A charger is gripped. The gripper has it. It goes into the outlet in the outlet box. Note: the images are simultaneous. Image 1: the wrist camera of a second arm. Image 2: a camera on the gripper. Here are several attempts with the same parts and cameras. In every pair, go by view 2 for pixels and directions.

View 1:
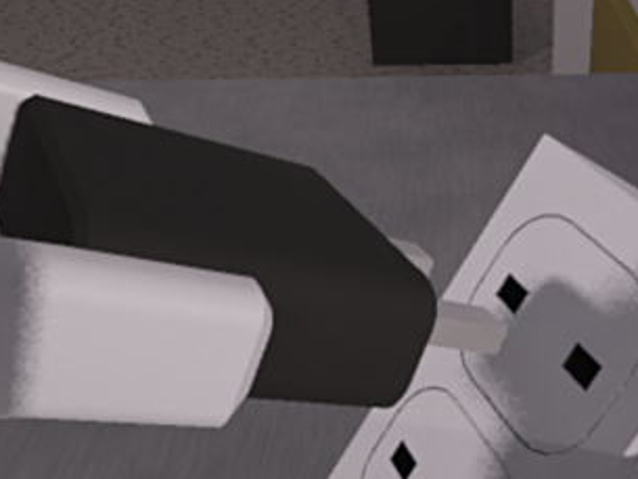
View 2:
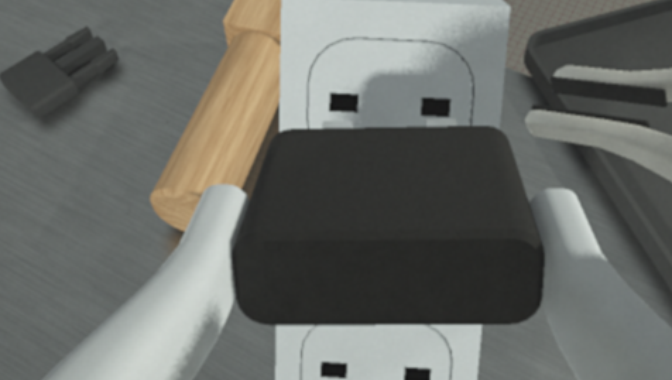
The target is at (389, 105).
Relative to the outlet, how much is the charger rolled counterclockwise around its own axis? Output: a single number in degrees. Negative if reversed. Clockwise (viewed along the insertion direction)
4
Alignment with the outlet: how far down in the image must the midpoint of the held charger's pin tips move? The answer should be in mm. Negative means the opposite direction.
-0.1
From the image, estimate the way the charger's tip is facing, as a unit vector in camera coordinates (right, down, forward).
[0.05, -0.39, 0.92]

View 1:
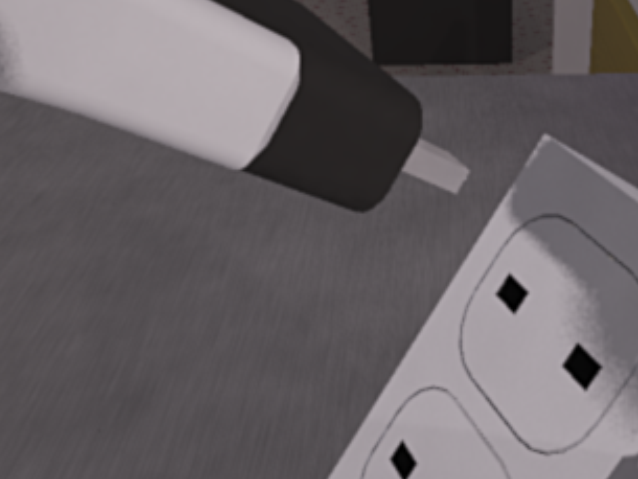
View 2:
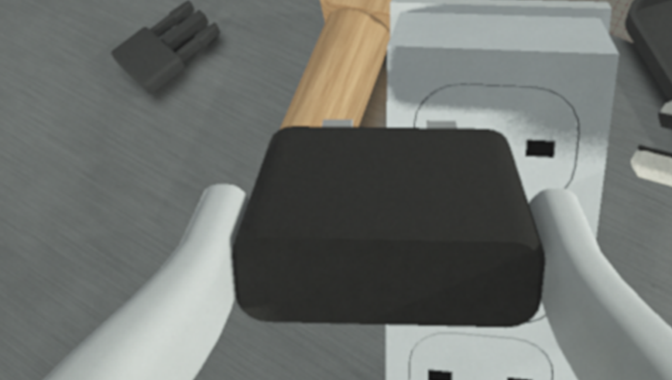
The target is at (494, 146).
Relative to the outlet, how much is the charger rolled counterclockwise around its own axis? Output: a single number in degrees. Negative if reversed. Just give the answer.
0
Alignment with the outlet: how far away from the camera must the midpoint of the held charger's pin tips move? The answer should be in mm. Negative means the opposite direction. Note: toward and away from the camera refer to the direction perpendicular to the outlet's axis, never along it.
12.1
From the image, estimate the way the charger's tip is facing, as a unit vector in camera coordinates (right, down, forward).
[0.05, -0.39, 0.92]

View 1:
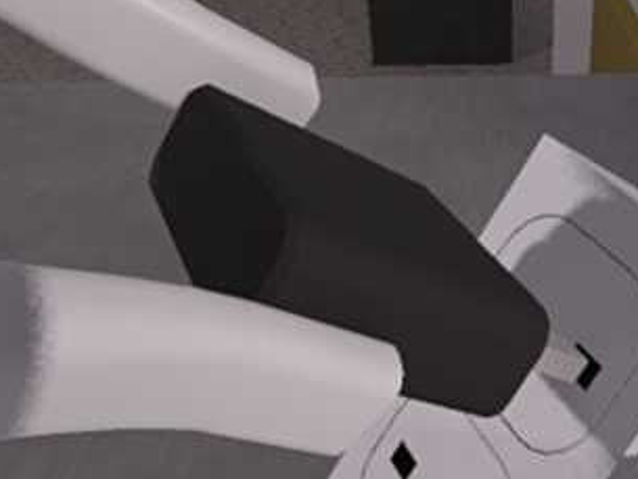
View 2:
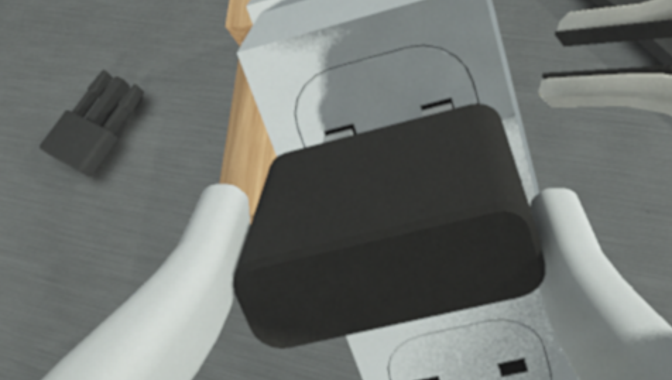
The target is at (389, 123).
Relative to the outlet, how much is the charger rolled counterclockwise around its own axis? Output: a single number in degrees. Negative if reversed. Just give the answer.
0
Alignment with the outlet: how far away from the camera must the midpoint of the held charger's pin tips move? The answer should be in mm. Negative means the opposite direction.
0.3
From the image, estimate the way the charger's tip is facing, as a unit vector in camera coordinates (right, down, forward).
[0.05, -0.39, 0.92]
